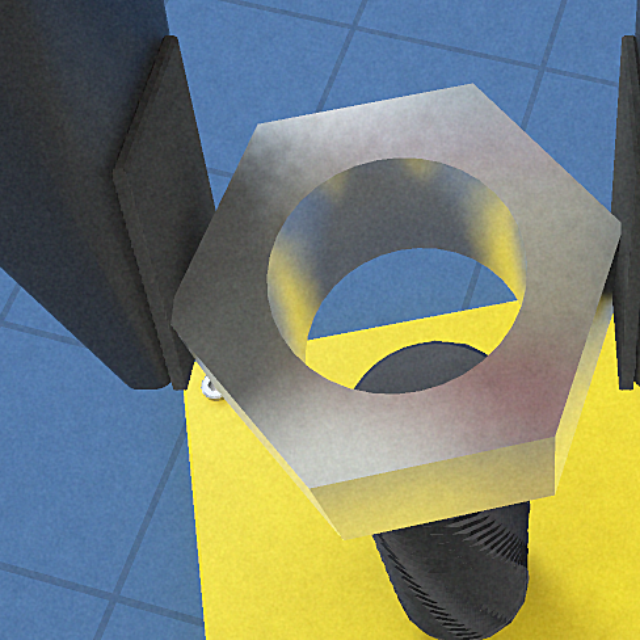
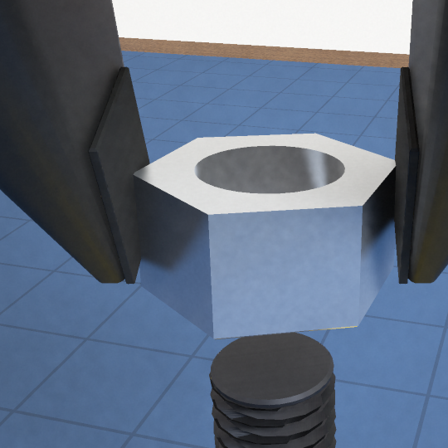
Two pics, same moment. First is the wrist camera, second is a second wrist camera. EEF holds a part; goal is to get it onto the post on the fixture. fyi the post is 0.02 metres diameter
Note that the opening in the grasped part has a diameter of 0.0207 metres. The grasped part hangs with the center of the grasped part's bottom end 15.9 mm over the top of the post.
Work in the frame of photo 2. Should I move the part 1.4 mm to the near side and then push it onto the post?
Not yet. That move goes the wrong way. Swing the part's rear end 2° to the near side, pivoting on its lower end. Shift the part 1.4 mm to the far side. Then push it straight on.
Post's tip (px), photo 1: (434, 424)
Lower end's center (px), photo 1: (418, 349)
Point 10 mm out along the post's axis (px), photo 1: (428, 387)
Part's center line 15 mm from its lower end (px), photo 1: (399, 281)
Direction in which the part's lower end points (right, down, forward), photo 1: [0.02, 0.43, 0.90]
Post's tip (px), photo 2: (272, 362)
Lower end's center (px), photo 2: (271, 278)
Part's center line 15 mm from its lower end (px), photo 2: (270, 181)
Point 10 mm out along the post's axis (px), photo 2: (269, 307)
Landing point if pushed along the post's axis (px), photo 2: (275, 367)
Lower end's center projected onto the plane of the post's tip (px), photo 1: (429, 412)
